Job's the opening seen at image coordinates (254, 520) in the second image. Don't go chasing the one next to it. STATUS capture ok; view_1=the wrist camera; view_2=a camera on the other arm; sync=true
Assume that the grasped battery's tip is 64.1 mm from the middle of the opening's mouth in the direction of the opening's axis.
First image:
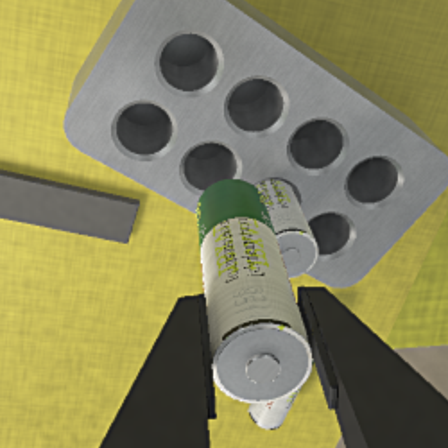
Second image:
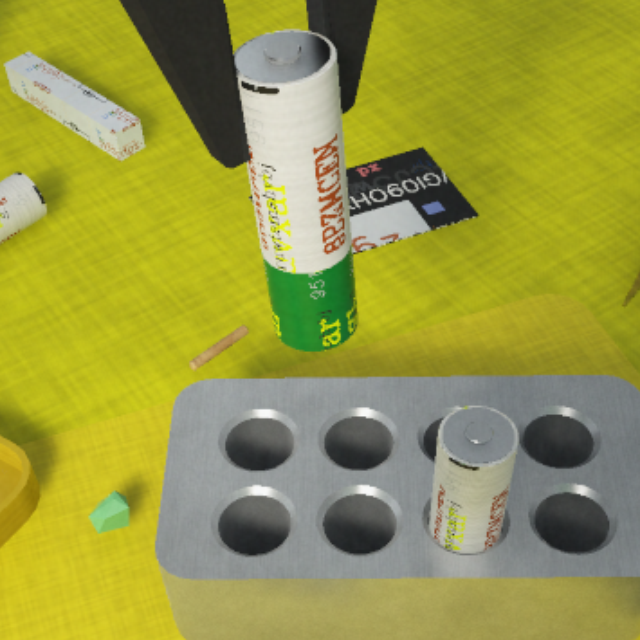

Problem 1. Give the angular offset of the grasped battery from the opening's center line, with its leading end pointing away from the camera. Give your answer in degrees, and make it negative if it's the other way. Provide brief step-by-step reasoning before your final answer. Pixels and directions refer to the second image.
If it were straight, the grasped battery would be seen about 46° from end-on
It's seen about 48° from end-on
Its back end leans 48 - 46 = 2° further from the camera, so its leading end points nearer to the camera
Final answer: -2

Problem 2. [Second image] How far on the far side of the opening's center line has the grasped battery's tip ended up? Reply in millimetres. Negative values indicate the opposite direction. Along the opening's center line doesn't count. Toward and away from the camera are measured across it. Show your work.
The second image: leading end at [316, 323], opening at [254, 520]
The first image: leading end at [231, 210], opening at [144, 131]
Let g be the gap along the axis, d the offset away from the second image's camera, and s the offset to the right in the second image
s ≈ 21.4 mm
In the second image it looks 46.6 mm out along the axis: 0.58 g + 0.81 d - 0.05 s = 46.6
In the first image it looks 24.1 mm out along the axis: 0.39 g - 0.81 d + 0.43 s = 24.1
Solving: g = 64.5 mm, d = 12.7 mm
Final answer: +12.7

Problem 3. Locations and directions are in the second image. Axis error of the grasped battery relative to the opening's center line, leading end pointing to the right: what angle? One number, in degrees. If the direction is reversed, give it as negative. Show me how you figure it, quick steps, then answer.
Leading end at [316, 323]
50 mm back along its center line: [294, 146]
If it were straight, that would be at [308, 148]
The difference has a component of 13.7 px to the left
At about 4.74 px/mm, that's 13.7 / 4.74 = 2.9 mm
Its back end leans asin(2.9 / 50) = 3° that way, so its leading end points to the right
Final answer: +3
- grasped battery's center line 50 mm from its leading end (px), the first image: [251, 308]
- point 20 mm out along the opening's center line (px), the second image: [248, 478]
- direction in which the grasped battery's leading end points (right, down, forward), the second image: [0.08, 0.61, 0.79]
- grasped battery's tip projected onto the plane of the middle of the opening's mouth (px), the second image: [323, 480]
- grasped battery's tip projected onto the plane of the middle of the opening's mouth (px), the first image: [209, 126]
